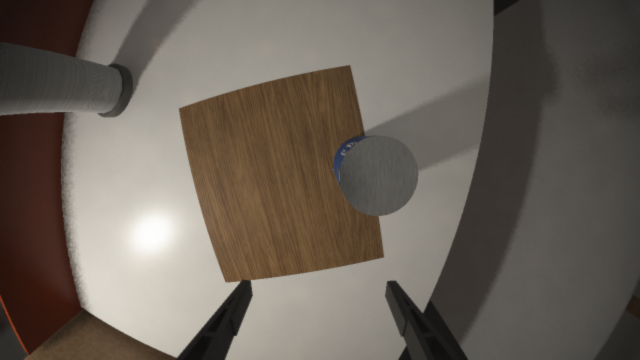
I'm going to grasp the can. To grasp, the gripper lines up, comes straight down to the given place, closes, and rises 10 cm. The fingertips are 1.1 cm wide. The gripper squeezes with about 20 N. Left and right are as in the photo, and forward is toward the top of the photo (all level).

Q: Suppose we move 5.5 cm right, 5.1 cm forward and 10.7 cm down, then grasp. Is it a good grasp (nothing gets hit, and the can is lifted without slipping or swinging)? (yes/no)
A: yes

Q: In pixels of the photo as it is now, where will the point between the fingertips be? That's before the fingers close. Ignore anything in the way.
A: [377, 177]

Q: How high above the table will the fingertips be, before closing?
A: 9.7 cm
